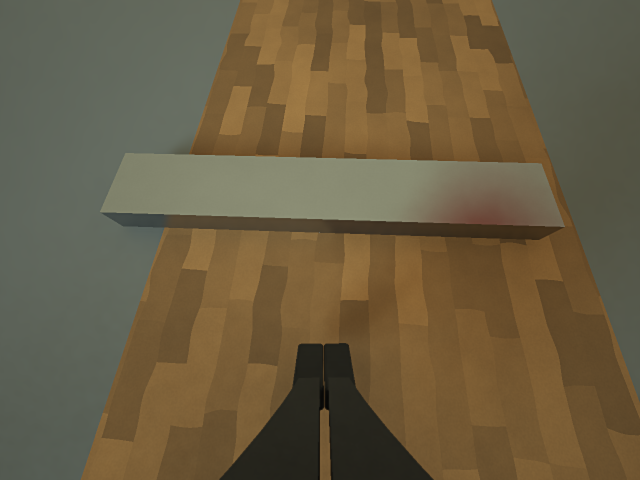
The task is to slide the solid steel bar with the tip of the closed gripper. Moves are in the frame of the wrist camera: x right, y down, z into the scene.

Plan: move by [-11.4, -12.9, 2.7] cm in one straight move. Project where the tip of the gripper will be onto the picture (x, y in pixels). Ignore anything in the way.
[99, 76]

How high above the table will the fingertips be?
3.7 cm

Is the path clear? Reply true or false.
true

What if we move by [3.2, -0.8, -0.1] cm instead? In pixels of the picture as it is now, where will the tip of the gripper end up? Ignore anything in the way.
[404, 332]

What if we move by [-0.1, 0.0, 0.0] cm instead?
[320, 352]
